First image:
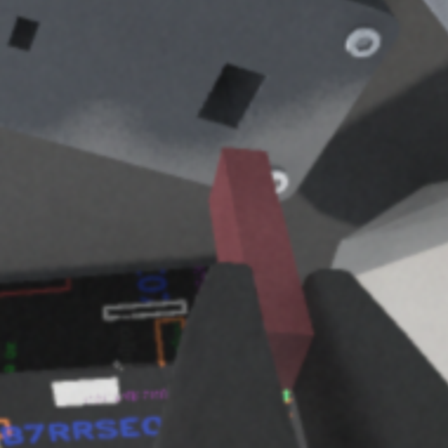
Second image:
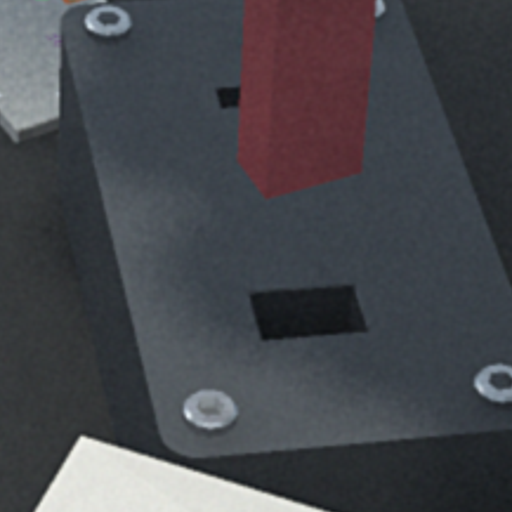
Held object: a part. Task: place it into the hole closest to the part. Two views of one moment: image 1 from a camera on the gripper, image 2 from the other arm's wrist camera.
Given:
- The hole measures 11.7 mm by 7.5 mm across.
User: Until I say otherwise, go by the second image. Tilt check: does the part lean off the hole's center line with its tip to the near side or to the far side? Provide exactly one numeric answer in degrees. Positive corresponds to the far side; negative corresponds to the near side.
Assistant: -1

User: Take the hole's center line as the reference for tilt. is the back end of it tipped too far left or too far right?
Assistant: left

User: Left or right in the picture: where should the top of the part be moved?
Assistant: Right

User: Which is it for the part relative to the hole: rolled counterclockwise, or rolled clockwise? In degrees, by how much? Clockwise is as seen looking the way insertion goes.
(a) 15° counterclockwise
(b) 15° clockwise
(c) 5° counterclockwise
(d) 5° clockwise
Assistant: a

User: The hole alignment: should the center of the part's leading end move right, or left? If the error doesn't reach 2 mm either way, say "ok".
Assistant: Right

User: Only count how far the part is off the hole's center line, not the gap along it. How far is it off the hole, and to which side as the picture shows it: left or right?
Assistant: 2.6 mm to the left

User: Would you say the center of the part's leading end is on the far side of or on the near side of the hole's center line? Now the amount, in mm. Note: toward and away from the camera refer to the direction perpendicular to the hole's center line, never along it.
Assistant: Far side, 0.5 mm

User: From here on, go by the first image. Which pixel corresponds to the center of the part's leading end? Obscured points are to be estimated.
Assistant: (237, 176)

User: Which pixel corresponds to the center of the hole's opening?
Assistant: (231, 97)

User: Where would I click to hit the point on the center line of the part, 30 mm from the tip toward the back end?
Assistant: (268, 333)

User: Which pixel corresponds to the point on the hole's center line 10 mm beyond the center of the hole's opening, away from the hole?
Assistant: (241, 132)

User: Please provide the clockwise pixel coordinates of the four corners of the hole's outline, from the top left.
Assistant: (226, 63), (267, 76), (236, 129), (196, 117)

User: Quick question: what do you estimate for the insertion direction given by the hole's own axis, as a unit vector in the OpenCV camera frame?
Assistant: [0.01, -0.58, 0.82]

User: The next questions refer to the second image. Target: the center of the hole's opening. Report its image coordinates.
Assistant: (308, 311)

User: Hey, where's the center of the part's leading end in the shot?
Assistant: (299, 167)

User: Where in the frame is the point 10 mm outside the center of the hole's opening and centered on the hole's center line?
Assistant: (316, 239)

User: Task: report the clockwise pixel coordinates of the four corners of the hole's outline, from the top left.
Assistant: (248, 292), (353, 283), (368, 330), (262, 339)

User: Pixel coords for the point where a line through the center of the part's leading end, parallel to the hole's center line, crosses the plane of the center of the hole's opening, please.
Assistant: (284, 305)

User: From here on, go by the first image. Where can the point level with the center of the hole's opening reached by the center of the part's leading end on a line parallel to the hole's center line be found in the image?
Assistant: (219, 106)
